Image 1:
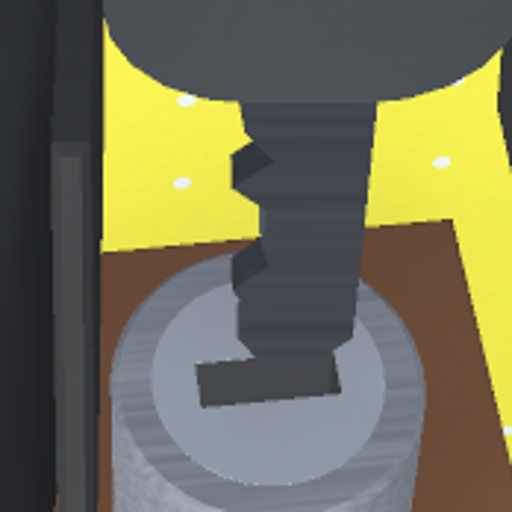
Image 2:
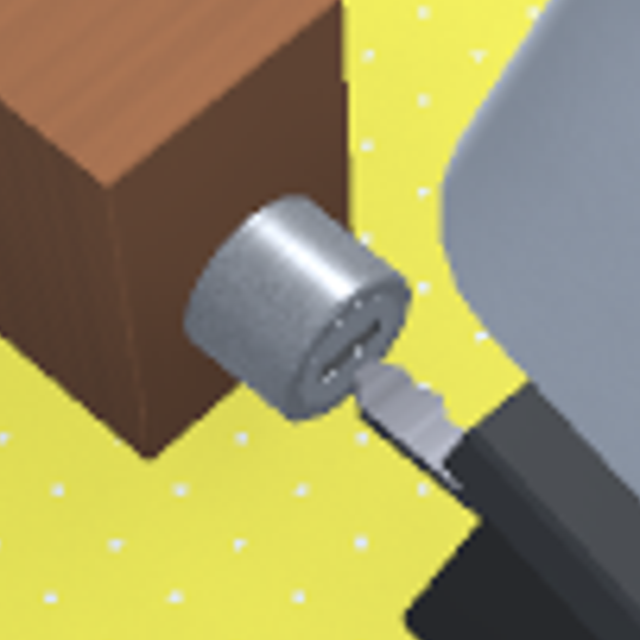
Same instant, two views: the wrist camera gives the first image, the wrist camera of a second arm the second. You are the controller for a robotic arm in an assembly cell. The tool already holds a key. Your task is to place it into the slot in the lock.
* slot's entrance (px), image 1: [268, 379]
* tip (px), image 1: [283, 352]
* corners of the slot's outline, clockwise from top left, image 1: [194, 363], [333, 350], [342, 394], [201, 408]
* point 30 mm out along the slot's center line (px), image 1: [287, 40]
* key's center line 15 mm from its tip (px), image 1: [295, 190]
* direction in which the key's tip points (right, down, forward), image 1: [0.00, 0.73, 0.68]
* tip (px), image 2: [362, 371]
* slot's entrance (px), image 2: [349, 350]
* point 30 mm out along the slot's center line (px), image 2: [581, 539]
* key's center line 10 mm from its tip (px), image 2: [438, 434]
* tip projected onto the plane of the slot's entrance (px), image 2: [343, 356]
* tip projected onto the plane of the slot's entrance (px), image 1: [282, 377]

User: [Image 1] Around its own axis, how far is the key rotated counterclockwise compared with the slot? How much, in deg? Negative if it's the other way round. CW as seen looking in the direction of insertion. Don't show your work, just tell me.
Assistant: -6

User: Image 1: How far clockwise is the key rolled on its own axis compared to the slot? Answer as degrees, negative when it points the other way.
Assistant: 6

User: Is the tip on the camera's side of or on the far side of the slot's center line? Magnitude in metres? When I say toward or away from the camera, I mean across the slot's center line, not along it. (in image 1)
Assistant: 0.0002 m to the far side

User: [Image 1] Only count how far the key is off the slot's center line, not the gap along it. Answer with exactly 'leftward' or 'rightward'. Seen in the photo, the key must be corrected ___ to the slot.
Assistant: leftward

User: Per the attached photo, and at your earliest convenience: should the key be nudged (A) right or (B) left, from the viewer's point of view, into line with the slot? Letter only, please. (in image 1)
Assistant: B

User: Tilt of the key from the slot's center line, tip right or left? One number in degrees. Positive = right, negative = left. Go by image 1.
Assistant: 0
